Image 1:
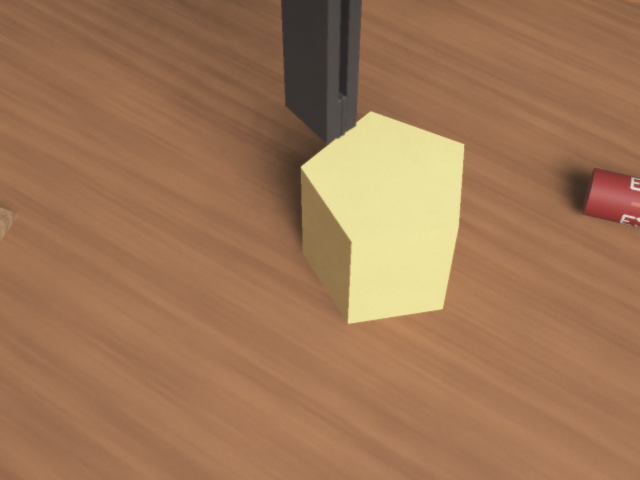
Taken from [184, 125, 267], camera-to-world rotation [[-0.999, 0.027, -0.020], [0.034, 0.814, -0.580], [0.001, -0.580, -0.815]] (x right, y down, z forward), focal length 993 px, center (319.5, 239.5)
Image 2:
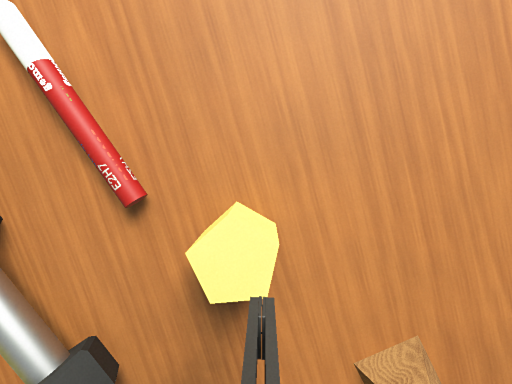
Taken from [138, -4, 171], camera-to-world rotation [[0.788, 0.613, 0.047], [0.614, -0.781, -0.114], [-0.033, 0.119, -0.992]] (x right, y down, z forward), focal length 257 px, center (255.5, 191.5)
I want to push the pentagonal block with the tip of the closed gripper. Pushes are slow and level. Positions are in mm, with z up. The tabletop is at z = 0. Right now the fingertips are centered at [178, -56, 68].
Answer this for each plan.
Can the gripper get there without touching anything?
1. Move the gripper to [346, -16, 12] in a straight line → Yes
